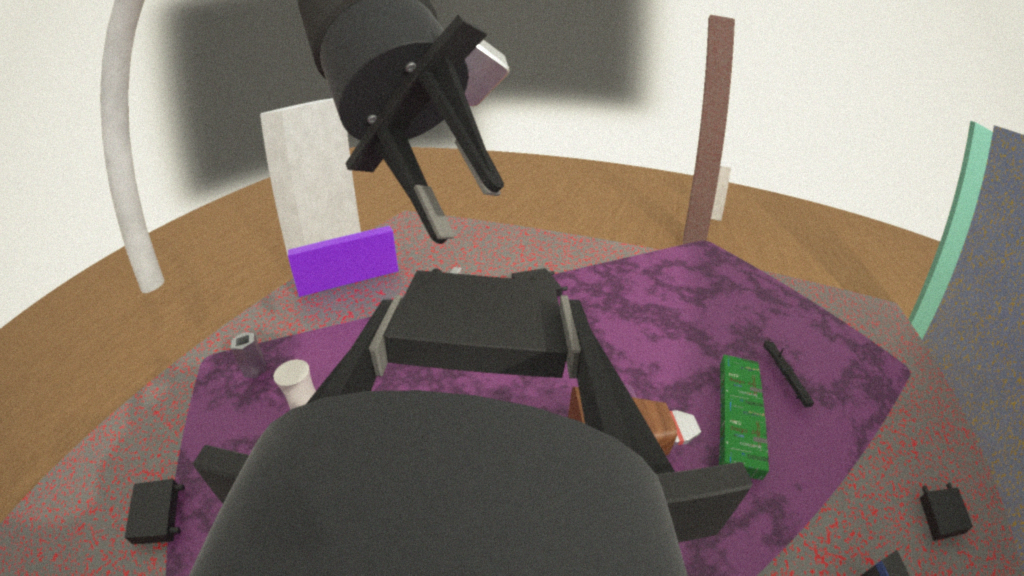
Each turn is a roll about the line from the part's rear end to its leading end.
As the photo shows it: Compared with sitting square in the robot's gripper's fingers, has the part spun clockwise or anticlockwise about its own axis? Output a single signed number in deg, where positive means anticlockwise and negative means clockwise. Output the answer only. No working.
-6
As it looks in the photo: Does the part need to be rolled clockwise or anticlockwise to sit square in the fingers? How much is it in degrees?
anticlockwise, 6°
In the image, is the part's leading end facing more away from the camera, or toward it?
away
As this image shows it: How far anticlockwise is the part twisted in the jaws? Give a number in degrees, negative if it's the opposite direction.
-6
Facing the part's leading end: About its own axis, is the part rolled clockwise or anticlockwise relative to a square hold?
anticlockwise
